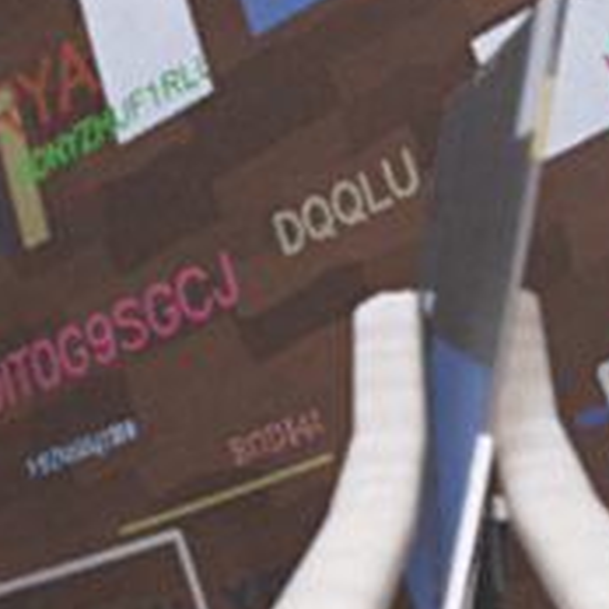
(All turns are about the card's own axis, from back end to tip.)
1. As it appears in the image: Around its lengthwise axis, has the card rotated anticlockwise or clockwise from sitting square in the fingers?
clockwise
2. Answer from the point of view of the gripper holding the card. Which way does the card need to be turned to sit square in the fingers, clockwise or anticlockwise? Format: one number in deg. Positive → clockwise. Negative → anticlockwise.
-14.9
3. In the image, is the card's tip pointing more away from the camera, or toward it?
away
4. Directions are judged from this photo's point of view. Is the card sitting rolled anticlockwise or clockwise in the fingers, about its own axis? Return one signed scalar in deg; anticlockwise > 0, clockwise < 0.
-14.9
